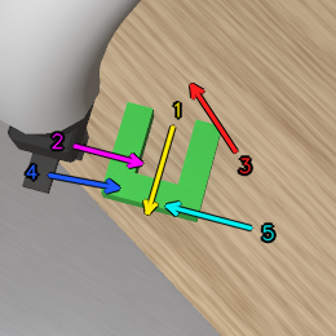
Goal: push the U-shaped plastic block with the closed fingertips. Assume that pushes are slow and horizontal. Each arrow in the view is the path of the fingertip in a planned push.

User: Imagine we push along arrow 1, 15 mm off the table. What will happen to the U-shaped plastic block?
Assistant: It slides along with almost no turn.

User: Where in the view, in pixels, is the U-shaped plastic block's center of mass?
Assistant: (160, 168)
